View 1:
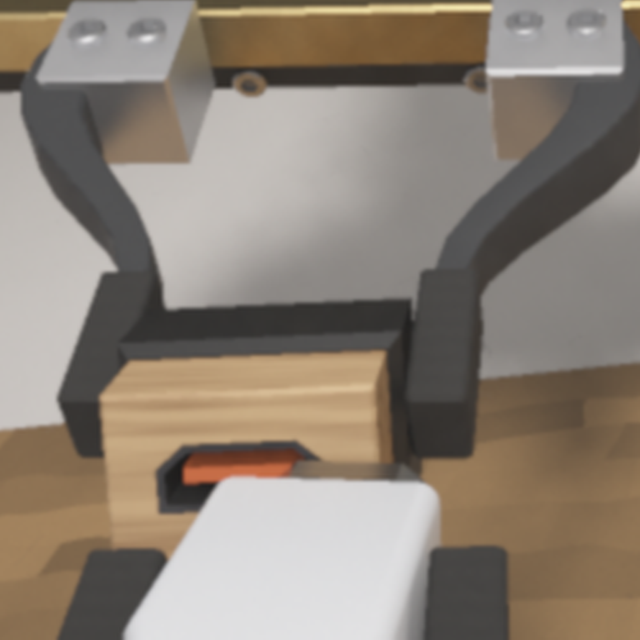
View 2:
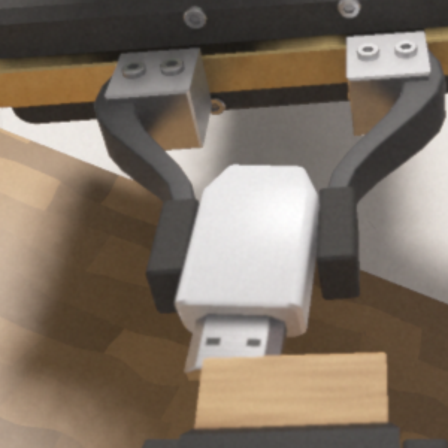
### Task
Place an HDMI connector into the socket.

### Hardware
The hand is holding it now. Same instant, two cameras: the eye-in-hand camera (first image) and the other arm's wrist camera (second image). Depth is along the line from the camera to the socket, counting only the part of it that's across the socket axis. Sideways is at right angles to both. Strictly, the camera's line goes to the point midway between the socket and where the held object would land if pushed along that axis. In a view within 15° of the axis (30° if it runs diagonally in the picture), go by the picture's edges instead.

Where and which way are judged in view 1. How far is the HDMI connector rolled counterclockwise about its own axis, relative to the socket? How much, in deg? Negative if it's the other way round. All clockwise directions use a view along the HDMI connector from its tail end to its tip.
-2

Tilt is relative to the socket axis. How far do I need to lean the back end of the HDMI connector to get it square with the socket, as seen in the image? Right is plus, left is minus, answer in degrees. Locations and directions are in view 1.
3°

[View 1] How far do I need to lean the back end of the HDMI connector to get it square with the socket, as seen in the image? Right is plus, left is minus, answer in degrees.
3°

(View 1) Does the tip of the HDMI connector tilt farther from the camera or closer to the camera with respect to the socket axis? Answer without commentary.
Closer
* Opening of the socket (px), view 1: [241, 476]
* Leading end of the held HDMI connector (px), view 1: [351, 483]
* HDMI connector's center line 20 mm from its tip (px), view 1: [297, 602]
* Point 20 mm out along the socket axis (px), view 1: [188, 581]
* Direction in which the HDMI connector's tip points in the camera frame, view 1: [0.11, -0.14, 0.98]
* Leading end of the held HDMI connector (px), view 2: [230, 375]
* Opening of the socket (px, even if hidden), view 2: [299, 376]
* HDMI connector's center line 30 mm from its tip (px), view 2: [262, 210]
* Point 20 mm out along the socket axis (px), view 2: [304, 257]
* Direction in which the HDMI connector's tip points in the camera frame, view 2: [-0.04, 0.74, -0.67]
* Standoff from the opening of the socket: 0.8 mm
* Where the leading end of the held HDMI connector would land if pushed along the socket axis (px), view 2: [230, 380]
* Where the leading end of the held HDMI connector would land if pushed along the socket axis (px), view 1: [352, 480]
